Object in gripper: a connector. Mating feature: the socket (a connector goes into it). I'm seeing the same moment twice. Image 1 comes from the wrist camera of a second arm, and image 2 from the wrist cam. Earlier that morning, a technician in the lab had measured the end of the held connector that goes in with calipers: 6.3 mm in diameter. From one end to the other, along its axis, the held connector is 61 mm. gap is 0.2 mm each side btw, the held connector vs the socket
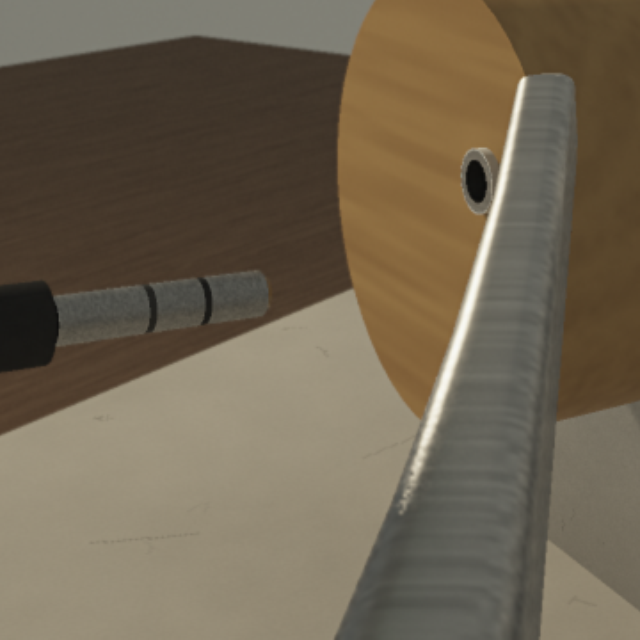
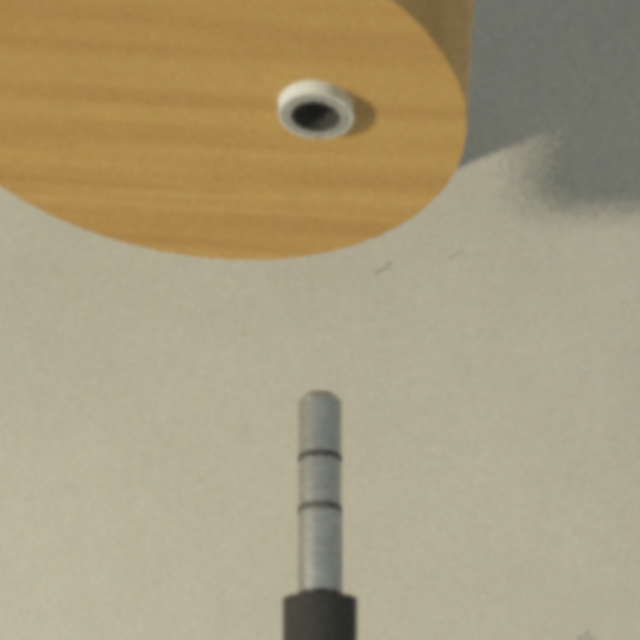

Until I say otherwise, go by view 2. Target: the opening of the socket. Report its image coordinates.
(315, 116)
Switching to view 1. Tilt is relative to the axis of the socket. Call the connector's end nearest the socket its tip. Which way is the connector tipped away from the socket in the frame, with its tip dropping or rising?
dropping
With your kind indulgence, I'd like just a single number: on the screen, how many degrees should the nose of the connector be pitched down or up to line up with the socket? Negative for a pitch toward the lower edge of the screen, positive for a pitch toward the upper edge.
+2°
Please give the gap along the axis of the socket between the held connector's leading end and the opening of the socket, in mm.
34.8
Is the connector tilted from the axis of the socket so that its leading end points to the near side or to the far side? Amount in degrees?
5° to the far side
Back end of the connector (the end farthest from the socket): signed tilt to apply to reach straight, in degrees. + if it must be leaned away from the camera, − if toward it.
5°
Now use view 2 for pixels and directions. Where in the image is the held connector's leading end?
(319, 396)
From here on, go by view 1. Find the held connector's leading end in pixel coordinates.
(265, 292)
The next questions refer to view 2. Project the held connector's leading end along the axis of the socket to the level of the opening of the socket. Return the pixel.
(335, 163)
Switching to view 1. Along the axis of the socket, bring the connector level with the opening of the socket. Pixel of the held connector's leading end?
(484, 255)
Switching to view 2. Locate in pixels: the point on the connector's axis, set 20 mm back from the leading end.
(319, 530)
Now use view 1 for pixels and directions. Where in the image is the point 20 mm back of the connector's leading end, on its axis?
(122, 312)
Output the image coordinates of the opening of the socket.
(476, 181)
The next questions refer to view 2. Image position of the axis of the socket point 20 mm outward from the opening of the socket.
(305, 259)
